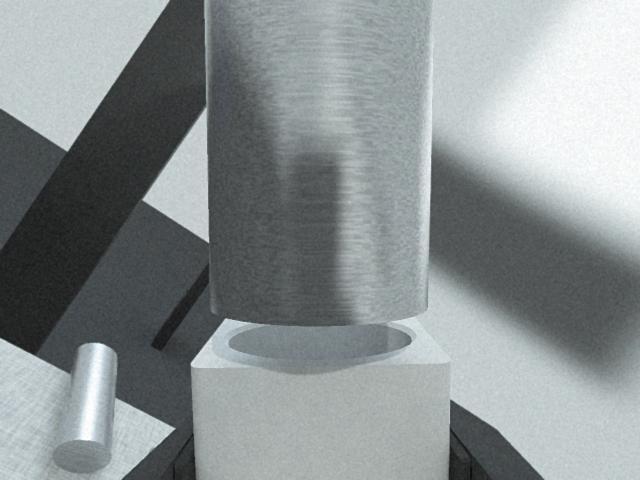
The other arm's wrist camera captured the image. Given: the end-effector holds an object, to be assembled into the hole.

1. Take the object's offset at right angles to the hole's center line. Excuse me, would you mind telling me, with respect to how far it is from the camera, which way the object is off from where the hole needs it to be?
Too near the camera

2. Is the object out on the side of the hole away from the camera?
No
